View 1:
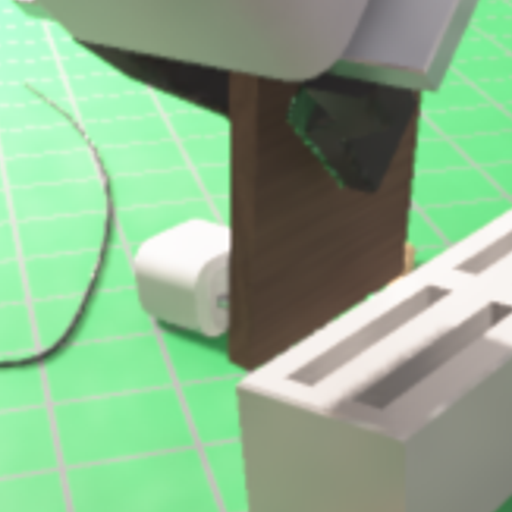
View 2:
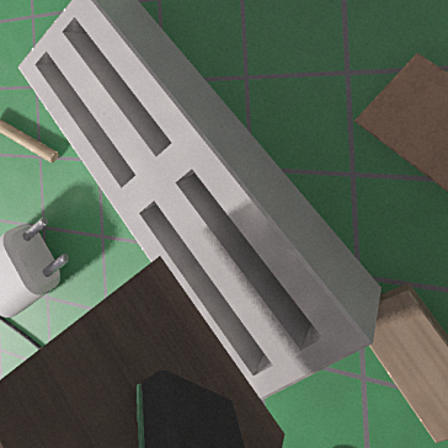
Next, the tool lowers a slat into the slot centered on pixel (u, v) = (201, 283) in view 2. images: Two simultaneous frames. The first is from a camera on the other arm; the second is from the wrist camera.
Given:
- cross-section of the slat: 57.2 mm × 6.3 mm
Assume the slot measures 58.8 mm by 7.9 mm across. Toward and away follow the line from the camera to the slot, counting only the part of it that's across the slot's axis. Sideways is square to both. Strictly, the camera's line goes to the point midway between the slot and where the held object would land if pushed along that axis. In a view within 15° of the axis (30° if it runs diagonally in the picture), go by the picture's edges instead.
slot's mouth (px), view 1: (374, 331)
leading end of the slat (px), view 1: (321, 317)
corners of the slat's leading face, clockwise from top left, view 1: (227, 362), (382, 267), (403, 276), (251, 373)
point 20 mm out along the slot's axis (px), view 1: (371, 250)
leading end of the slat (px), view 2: (210, 343)
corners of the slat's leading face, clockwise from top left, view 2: (146, 265), (160, 255), (285, 433), (267, 443)
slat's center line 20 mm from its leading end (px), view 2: (191, 376)
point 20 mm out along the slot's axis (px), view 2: (174, 310)
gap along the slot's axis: 8.4 mm
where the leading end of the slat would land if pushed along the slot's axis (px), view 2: (220, 330)
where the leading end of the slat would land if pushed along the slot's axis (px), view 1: (323, 350)
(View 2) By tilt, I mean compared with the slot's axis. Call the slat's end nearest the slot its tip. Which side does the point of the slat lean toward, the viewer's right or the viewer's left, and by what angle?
The viewer's left, 2°
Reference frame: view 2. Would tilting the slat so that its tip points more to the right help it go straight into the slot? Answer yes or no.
yes
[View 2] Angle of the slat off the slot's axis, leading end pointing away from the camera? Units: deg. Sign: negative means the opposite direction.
+7
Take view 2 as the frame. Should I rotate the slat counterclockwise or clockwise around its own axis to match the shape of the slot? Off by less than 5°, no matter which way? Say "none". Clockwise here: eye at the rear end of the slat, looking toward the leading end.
none
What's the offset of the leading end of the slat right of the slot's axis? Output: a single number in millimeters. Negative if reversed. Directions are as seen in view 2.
+13.0
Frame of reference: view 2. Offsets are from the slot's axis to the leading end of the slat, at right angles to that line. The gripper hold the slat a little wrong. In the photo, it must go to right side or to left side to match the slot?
Left side
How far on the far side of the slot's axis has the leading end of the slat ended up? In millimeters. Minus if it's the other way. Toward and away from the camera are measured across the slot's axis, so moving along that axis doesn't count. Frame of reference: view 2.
+7.4
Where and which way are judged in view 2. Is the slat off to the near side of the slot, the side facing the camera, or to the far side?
far
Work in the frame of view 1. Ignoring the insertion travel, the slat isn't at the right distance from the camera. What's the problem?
It's too close to the camera.
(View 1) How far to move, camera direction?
8.9 mm away from the camera.
